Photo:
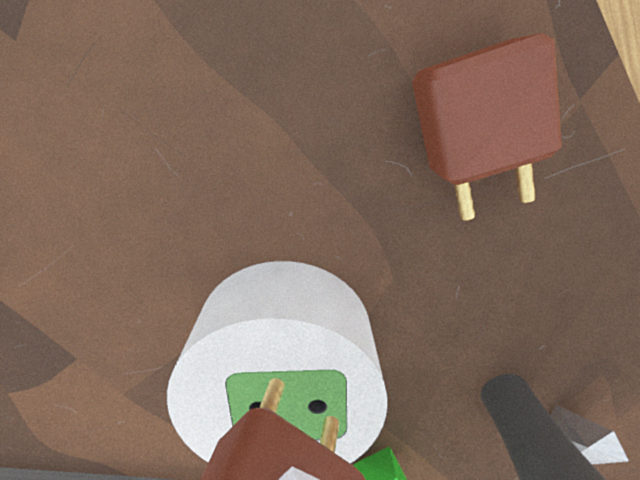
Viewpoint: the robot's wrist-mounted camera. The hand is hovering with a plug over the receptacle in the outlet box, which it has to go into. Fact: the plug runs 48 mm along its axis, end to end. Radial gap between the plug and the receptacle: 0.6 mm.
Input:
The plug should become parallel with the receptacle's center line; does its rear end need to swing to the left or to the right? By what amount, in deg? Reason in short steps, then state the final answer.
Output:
Tip at (304, 401)
10 mm back along its center line: (296, 433)
If it were straight, that would be at (304, 433)
The difference has a component of 7.5 px to the left
At about 3.91 px/mm, that's 7.5 / 3.91 = 1.9 mm
Its rear end leans asin(1.9 / 10) = 11° that way, so its tip points to the right
Answer: right, 11°

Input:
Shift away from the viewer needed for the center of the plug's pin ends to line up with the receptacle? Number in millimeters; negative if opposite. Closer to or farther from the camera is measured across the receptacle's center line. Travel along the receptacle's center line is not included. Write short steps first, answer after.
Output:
Tip at (304, 401), receptacle at (288, 407)
Gap along the axis ≈ 10.6 mm
Pushed straight in, it lands at (305, 373)
Its miss has a component of 34.7 px toward the viewer
Scale that way ≈ 2.41 px/mm
Offset = 34.7 / 2.41 = 14.4 mm
Answer: +14.4

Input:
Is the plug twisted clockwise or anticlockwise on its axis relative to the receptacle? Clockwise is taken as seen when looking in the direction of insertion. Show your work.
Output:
Across its tip, its midline runs from (271, 378) to (337, 424)
Matched to the receptacle, that would run from (265, 396) to (346, 407)
So it's rolled about 38° clockwise
Answer: clockwise

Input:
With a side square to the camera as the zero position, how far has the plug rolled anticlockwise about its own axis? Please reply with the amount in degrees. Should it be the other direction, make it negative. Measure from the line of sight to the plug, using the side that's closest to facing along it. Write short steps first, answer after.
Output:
Across its tip, its midline runs from (271, 378) to (337, 424)
Square to the camera, that would run from (265, 389) to (345, 414)
So it's rolled about 25° clockwise
Answer: -25
